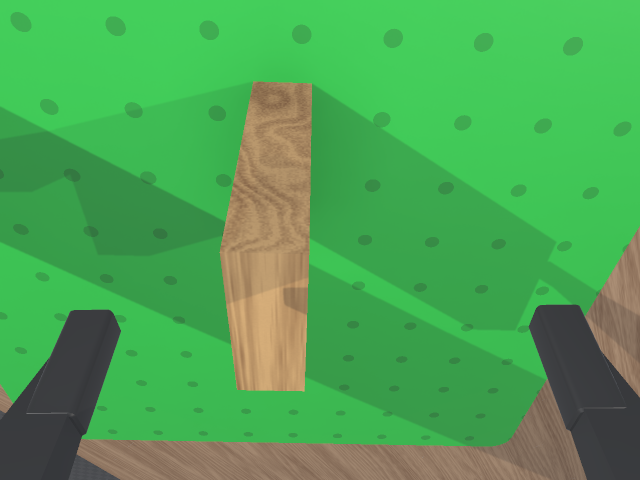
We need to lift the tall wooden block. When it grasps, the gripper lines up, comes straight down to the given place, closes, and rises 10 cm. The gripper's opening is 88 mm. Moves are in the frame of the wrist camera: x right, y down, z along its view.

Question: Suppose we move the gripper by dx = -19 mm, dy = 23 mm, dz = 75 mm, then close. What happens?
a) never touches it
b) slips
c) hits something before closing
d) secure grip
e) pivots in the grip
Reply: d

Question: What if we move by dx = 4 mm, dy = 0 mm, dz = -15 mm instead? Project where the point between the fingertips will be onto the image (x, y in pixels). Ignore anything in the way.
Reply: (349, 330)
